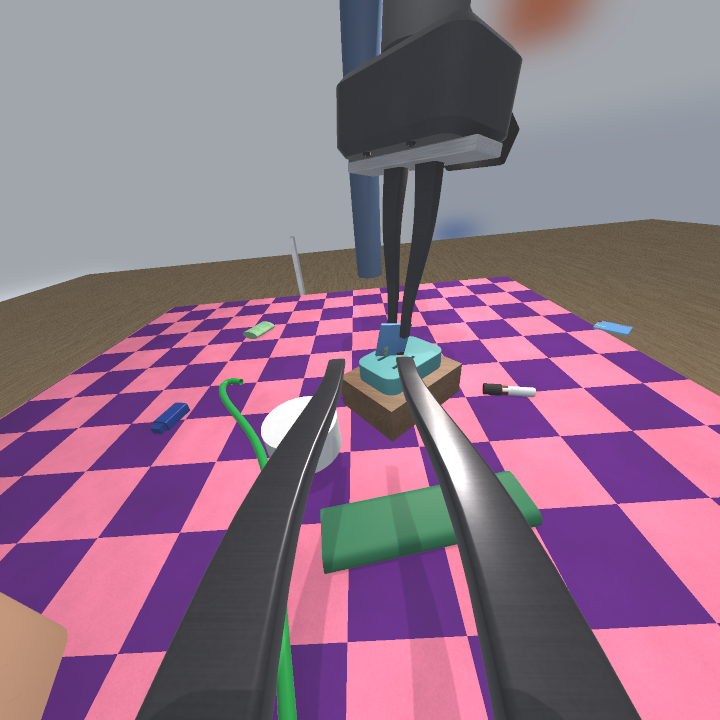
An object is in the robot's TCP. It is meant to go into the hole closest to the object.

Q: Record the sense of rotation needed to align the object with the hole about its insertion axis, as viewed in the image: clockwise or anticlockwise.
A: anticlockwise
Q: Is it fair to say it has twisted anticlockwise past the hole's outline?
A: No
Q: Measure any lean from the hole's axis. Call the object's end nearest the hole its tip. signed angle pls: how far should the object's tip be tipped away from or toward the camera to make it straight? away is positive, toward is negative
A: -13°
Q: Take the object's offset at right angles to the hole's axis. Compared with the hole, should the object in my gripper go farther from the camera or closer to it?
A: It should go farther from the camera.
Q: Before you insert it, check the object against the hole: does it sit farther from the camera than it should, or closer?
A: Closer
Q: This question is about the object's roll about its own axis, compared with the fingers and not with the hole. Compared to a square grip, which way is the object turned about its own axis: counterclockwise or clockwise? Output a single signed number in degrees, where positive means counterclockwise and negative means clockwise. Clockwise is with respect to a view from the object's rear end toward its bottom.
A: -30
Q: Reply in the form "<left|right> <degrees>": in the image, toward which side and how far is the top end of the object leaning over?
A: right 11
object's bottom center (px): [389, 354]
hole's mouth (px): [388, 354]
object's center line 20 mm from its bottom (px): [393, 336]
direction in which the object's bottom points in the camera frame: [-0.09, 0.71, 0.70]
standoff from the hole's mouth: 2.0 mm
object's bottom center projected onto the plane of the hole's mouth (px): [389, 356]
